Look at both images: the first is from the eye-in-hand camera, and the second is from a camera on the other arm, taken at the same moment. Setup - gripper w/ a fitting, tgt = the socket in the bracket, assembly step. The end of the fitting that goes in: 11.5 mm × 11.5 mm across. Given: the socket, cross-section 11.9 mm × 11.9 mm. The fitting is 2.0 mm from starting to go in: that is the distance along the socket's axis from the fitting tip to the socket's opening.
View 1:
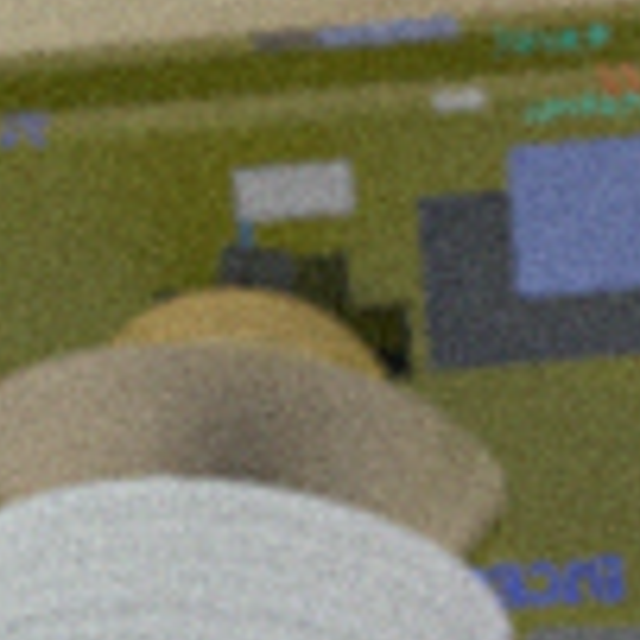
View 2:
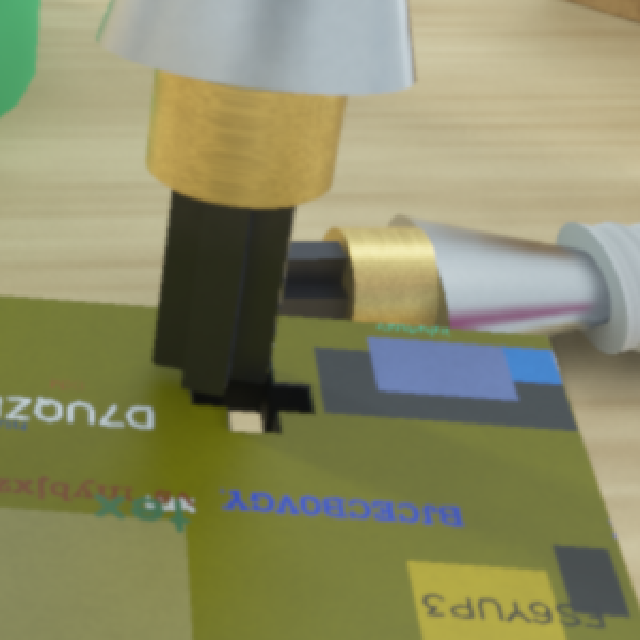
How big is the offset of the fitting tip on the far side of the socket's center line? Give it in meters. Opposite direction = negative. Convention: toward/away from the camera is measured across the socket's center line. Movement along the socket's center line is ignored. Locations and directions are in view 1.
-0.0019

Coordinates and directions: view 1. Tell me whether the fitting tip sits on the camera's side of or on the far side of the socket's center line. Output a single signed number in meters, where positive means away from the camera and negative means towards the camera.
-0.0019

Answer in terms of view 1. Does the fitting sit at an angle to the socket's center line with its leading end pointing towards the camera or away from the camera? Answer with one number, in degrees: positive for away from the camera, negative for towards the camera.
3.4

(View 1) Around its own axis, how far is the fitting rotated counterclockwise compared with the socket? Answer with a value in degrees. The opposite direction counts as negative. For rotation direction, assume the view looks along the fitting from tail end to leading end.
-12.8

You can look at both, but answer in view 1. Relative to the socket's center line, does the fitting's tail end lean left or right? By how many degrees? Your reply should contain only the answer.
1.2° left

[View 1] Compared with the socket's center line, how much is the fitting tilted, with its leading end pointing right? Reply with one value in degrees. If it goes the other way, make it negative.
1.2
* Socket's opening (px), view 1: (313, 349)
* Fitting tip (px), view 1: (244, 335)
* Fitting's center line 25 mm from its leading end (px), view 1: (238, 437)
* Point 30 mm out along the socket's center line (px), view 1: (331, 506)
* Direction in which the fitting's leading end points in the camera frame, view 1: [0.02, -0.19, 0.98]
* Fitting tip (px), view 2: (211, 364)
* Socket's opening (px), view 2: (251, 394)
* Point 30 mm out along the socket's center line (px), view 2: (303, 124)
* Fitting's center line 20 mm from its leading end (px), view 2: (236, 182)
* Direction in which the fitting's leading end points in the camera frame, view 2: [-0.04, 0.79, 0.61]
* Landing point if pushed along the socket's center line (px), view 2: (208, 380)
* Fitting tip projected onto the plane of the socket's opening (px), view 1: (244, 326)
